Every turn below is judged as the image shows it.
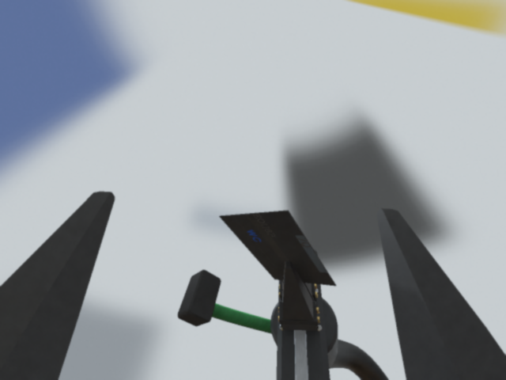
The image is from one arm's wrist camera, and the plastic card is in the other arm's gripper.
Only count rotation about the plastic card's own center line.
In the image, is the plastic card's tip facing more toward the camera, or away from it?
Toward

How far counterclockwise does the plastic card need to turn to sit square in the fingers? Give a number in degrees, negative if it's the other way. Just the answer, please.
15.6

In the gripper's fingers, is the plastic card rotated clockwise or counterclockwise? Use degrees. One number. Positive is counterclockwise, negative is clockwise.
-15.6
